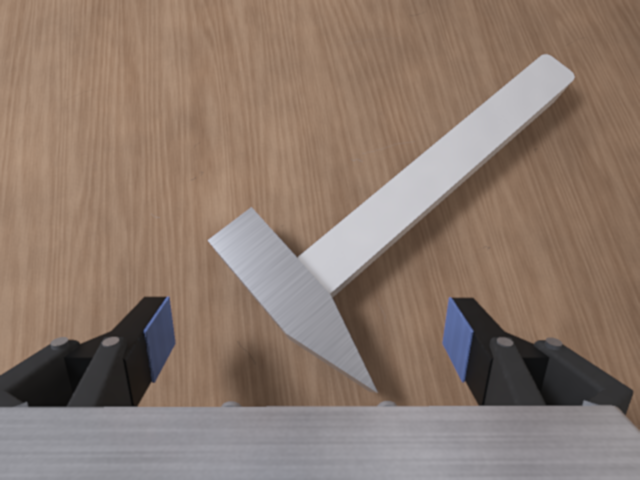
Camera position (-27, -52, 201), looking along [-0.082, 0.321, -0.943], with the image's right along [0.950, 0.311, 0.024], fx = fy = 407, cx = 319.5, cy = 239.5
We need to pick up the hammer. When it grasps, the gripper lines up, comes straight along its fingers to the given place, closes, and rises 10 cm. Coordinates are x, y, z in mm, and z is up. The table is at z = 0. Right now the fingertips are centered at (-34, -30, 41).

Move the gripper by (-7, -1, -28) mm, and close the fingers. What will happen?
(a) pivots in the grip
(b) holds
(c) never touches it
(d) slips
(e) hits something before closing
b

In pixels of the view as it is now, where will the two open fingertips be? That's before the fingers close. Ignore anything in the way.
(177, 326) and (410, 327)

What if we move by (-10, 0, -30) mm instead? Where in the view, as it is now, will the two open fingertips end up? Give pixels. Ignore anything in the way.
(172, 322) and (403, 322)

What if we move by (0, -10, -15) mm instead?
(174, 347) and (429, 347)

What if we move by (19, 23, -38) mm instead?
(254, 298) and (468, 299)

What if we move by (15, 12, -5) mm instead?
(222, 306) and (481, 307)
